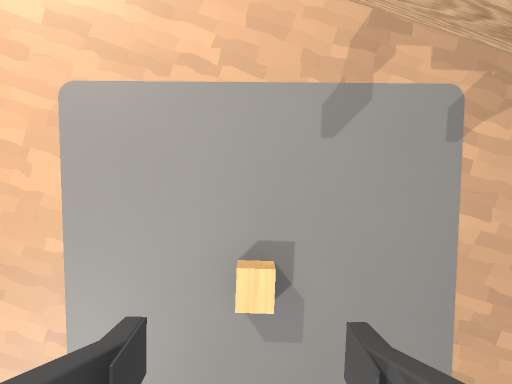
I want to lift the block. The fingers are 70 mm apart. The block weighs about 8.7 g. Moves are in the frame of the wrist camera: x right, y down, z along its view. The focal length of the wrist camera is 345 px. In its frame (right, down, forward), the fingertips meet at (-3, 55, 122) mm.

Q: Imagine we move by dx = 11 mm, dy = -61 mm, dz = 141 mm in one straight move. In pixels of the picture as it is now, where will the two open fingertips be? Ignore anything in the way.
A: (220, 182) and (312, 185)

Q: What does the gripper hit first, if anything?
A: The table
